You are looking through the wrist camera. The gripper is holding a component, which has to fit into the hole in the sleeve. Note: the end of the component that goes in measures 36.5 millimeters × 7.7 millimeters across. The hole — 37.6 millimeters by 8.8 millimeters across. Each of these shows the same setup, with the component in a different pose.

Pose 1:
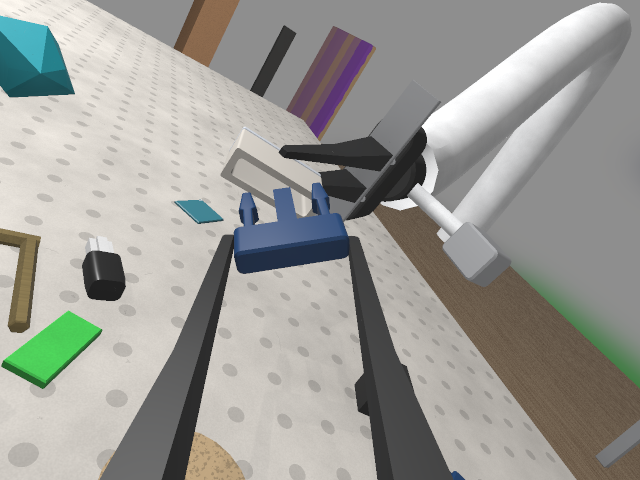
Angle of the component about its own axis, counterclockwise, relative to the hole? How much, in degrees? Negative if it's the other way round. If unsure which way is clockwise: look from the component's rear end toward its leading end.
39
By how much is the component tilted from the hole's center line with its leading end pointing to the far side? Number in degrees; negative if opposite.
-6
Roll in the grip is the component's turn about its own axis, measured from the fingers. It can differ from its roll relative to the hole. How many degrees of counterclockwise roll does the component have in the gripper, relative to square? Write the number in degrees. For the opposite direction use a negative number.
6
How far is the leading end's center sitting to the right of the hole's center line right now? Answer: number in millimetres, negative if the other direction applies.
3.9
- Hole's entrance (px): (273, 188)

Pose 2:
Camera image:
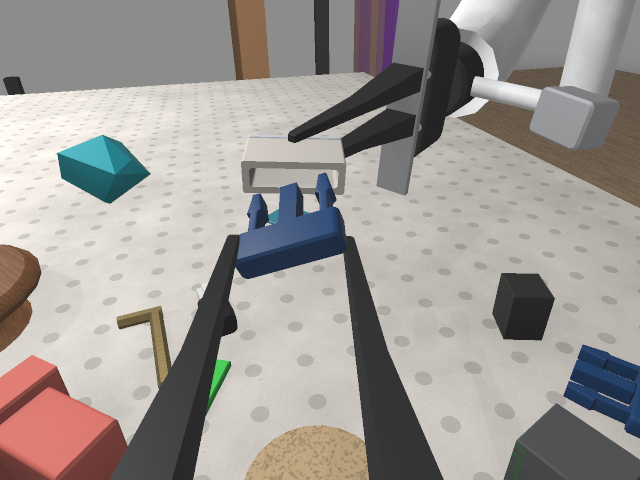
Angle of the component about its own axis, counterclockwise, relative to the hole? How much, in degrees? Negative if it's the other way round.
22
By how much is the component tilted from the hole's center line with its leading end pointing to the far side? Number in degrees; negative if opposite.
-7
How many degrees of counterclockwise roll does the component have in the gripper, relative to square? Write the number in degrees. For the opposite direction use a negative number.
22
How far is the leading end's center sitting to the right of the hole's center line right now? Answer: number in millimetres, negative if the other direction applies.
-0.6
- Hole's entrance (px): (293, 178)

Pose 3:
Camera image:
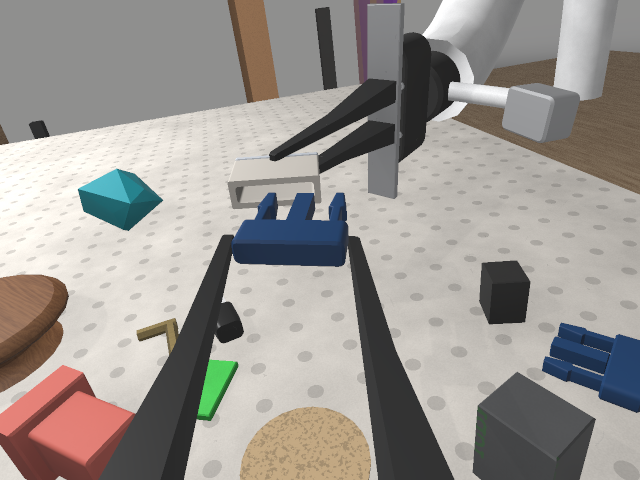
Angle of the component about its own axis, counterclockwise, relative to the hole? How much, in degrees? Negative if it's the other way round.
0
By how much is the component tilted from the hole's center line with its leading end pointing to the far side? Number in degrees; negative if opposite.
-1
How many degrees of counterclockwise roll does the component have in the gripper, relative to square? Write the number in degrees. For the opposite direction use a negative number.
6
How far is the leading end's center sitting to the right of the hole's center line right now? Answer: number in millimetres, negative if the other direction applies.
14.2
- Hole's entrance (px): (275, 192)

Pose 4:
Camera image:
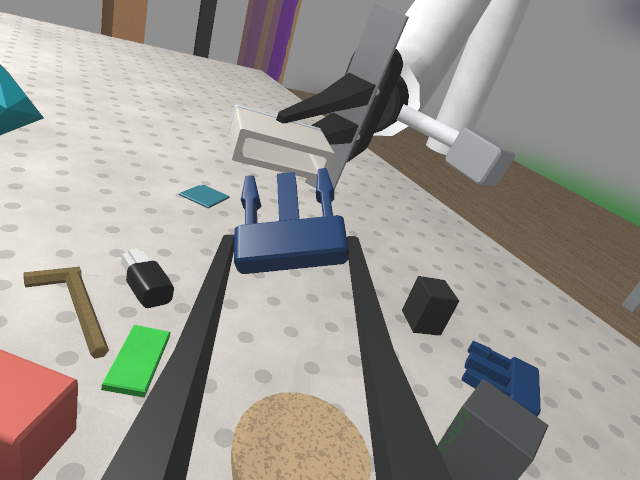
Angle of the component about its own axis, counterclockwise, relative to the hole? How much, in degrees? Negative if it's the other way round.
27
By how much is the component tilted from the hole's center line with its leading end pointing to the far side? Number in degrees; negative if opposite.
-17
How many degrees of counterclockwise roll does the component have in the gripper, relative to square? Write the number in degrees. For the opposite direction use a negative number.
5
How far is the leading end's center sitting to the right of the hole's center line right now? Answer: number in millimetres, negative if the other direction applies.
-2.4
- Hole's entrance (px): (285, 157)

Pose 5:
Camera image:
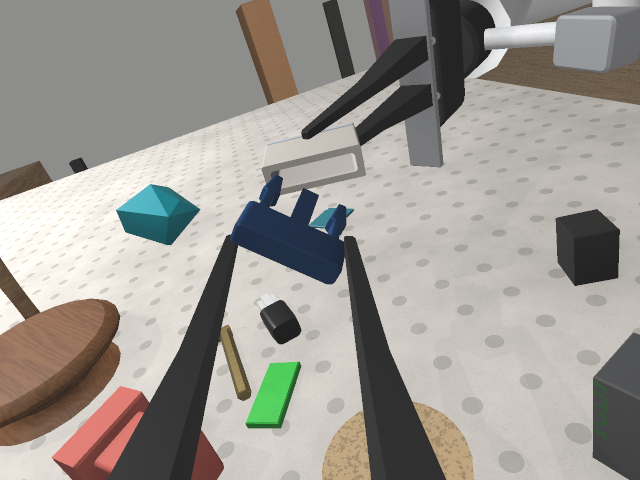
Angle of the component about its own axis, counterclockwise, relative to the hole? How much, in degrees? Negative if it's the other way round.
-37
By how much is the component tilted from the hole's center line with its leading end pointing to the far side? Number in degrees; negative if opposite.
-3
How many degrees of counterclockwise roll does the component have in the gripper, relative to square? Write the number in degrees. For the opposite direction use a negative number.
-21
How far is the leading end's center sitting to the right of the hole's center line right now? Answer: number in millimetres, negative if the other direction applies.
-2.9
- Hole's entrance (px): (314, 171)

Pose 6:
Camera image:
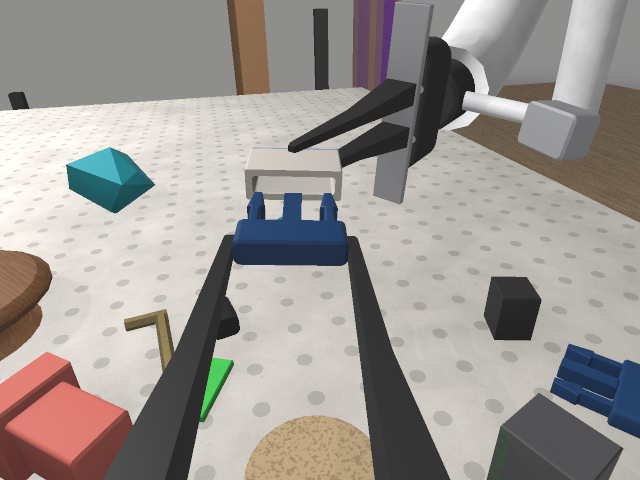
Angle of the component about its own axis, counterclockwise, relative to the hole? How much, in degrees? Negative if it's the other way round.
0
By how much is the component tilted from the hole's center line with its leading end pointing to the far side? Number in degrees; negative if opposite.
0
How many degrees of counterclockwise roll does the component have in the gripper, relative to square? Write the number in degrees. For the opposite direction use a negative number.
0
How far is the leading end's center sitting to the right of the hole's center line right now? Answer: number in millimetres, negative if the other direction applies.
0.0
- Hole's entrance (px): (293, 185)

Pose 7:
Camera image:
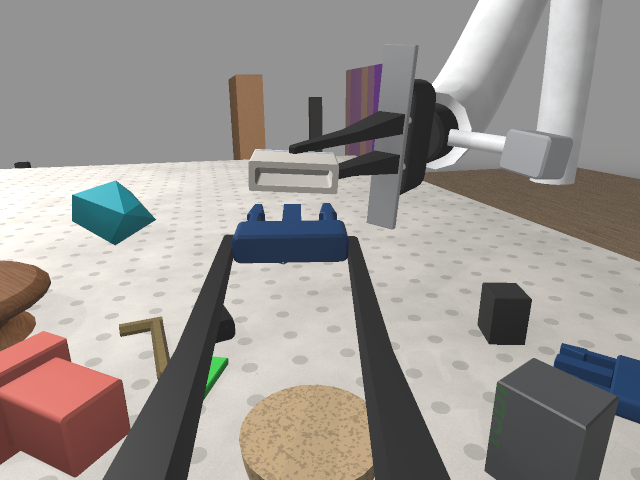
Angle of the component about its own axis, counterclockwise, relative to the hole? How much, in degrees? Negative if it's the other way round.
3
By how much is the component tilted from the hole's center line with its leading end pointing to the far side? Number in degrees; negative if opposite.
0
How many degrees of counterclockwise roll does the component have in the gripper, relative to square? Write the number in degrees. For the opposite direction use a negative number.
2
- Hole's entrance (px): (293, 177)

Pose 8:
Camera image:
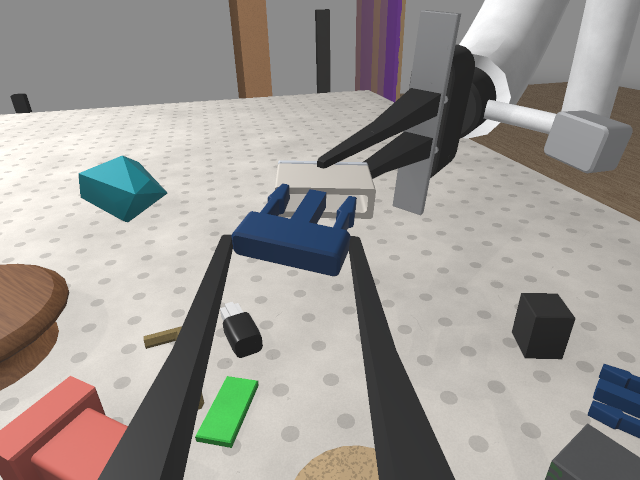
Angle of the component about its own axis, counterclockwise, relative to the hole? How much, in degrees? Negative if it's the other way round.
0
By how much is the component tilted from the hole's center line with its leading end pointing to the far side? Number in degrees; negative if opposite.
-3
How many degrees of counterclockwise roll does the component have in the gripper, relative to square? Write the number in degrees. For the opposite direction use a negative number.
1
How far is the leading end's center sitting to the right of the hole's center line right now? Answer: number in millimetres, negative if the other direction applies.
-2.8
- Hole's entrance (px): (325, 203)
